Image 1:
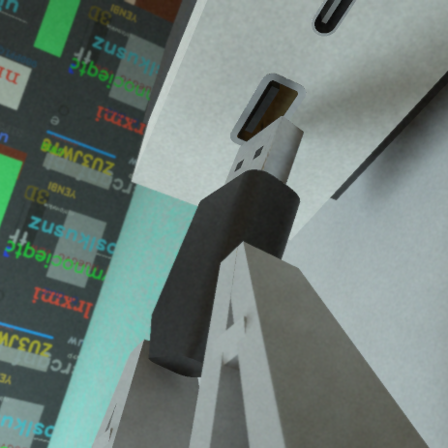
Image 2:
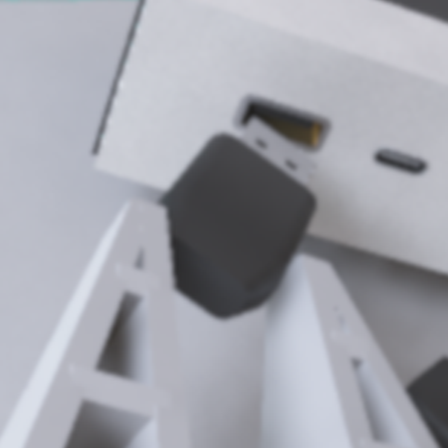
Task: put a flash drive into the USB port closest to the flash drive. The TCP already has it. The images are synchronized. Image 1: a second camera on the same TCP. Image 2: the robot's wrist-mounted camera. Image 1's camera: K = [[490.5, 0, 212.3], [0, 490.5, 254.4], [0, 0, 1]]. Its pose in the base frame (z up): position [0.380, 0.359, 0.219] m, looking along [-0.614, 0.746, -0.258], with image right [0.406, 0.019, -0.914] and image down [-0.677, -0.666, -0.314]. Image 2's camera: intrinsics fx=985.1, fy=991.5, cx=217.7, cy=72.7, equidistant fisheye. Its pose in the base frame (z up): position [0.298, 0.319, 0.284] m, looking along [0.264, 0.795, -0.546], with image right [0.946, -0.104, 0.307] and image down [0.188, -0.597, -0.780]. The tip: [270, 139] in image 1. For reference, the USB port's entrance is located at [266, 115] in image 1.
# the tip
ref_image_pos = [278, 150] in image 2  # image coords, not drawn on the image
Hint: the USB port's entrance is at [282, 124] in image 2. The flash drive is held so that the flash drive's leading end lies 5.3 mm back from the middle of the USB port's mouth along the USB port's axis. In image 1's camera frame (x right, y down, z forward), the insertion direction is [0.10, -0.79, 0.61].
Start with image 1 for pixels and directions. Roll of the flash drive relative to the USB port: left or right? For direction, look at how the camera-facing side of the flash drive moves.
right
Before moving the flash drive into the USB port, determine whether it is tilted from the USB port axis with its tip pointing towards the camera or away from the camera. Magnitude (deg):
towards, 11°
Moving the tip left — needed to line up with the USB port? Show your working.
Tip at [270, 139], USB port at [266, 115]
Gap along the axis ≈ 5.3 mm
Pushed straight in, it lands at [271, 118]
Its miss has a component of 5.3 px right
Scale that way ≈ 6.09 px/mm
Offset = 5.3 / 6.09 = 0.9 mm
Answer: yes
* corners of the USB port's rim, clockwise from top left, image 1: [270, 78], [299, 92], [261, 148], [235, 137]
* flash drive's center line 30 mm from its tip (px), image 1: [206, 308]
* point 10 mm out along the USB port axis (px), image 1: [264, 156]
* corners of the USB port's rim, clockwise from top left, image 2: [249, 99], [325, 123], [314, 148], [238, 124]
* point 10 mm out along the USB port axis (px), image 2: [279, 164]
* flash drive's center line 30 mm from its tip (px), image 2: [217, 245]
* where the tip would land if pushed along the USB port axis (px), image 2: [279, 129]
